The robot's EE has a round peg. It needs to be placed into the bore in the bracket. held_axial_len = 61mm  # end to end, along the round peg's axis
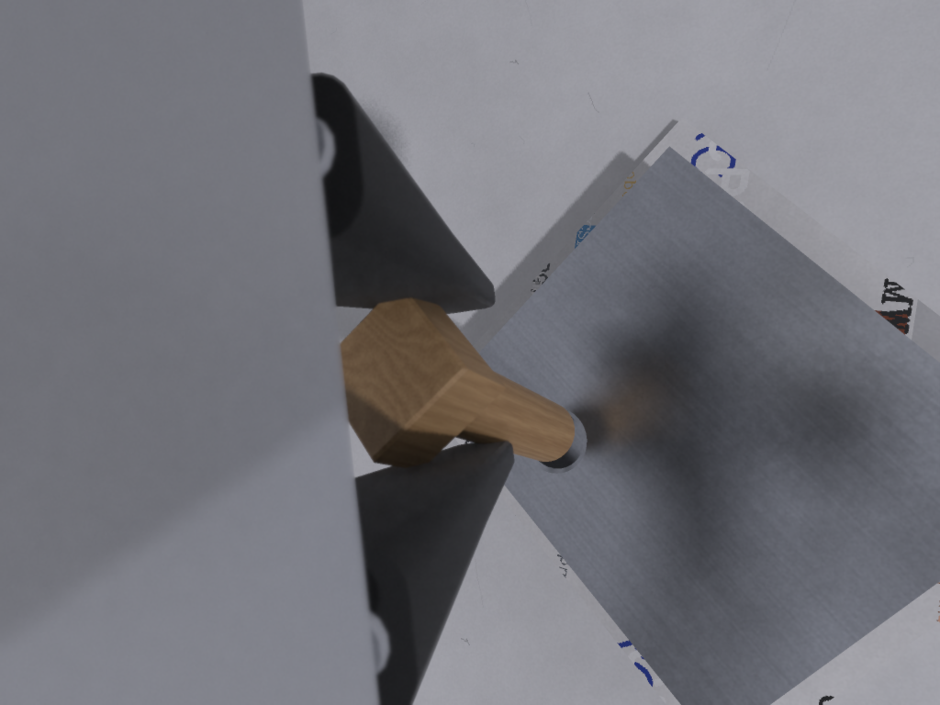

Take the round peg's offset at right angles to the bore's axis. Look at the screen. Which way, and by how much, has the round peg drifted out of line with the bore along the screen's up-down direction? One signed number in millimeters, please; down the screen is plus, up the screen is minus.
-2 mm
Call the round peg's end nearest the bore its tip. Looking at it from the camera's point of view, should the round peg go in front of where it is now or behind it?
behind
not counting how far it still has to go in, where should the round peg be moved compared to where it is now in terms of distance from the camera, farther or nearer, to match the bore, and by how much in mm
farther, 3 mm
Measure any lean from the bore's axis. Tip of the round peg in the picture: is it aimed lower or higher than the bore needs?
lower
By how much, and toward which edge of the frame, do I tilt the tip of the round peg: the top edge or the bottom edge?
9° toward the top edge
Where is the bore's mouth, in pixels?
(555, 440)
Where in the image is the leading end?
(546, 431)
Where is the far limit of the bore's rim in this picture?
(528, 442)
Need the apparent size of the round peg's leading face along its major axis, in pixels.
60 px
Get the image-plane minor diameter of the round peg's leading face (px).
55 px
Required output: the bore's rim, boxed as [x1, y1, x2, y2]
[528, 411, 582, 468]
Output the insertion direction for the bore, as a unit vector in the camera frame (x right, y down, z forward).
[0.46, 0.09, 0.88]
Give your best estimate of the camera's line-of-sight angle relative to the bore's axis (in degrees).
20°
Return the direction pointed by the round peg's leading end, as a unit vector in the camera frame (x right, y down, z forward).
[0.46, 0.25, 0.85]
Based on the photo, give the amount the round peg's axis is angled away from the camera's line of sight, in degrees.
23°
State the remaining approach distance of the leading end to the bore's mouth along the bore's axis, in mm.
14 mm
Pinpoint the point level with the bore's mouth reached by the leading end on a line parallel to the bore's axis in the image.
(566, 430)
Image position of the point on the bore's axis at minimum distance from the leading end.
(533, 442)
